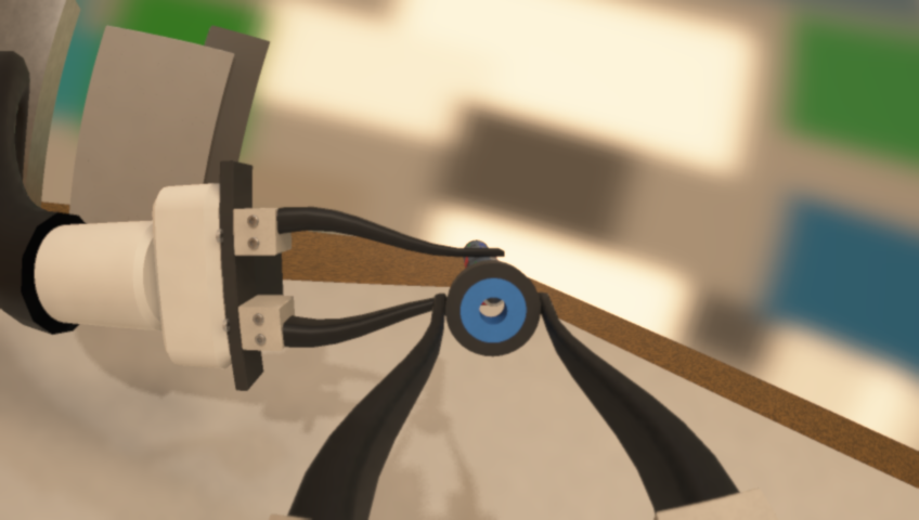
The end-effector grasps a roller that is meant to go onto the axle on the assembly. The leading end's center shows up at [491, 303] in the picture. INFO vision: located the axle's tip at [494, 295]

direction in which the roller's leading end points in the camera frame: [0.01, -0.09, 1.00]
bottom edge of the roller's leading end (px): [490, 346]
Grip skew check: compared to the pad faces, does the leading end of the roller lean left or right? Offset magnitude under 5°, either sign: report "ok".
ok
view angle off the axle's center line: 13°
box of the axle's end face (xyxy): [485, 286, 503, 303]
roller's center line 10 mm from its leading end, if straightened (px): [494, 312]
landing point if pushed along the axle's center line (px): [490, 303]
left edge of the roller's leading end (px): [446, 303]
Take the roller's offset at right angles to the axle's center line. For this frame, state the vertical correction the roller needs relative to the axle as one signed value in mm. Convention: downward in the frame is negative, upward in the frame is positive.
+2.5 mm
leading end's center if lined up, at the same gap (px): [494, 295]
